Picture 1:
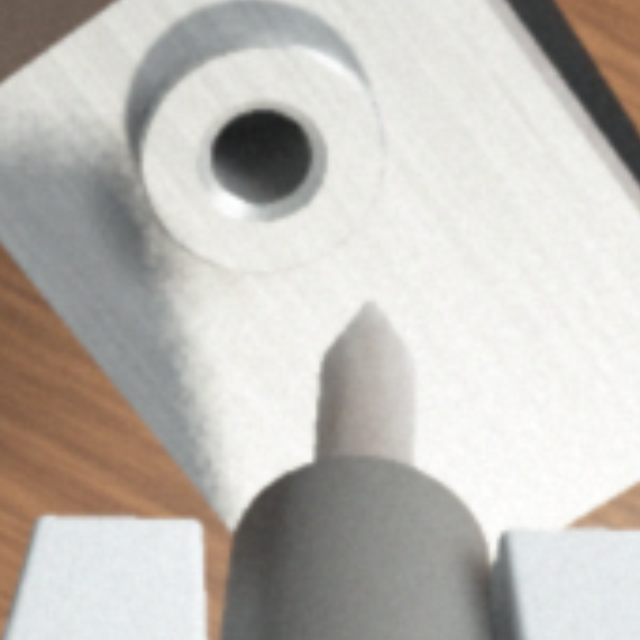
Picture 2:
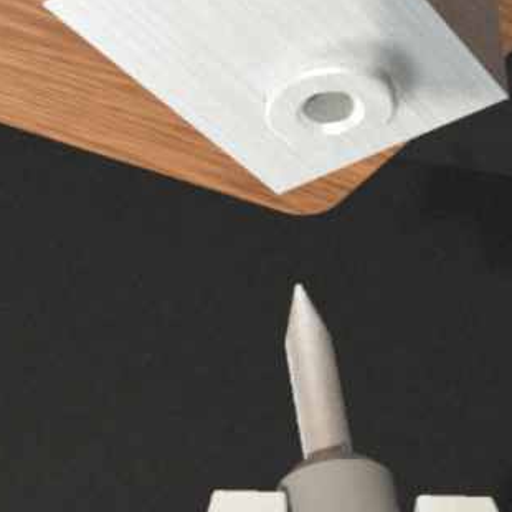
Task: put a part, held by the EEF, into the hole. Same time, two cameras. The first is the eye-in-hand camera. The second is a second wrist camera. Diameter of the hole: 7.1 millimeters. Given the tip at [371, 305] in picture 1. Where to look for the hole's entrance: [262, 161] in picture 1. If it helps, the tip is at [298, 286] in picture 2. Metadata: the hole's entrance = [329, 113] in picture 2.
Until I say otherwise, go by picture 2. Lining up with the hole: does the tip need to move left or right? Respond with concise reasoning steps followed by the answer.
Tip at [298, 286], hole at [329, 113]
Gap along the axis ≈ 26.9 mm
Pushed straight in, it lands at [295, 114]
Its miss has a component of 34.7 px left
Scale that way ≈ 7.51 px/mm
Offset = 34.7 / 7.51 = 4.6 mm
So: Right
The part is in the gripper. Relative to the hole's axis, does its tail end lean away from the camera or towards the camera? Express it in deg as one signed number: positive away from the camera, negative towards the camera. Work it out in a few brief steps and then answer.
Tip at [298, 286]
20 mm back along its center line: [323, 424]
If it were straight, that would be at [301, 433]
The difference has a component of 6.4 px towards the camera
At about 3.39 px/mm, that's 6.4 / 3.39 = 1.9 mm
Its tail end leans asin(1.9 / 20) = 5° that way, so its tip points away from the camera
So: -5
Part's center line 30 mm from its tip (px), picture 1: [358, 588]
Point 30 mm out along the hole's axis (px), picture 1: [296, 328]
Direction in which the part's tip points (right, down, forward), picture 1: [0.21, -0.44, 0.87]
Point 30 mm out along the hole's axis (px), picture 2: [336, 307]
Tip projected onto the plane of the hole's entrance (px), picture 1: [329, 158]
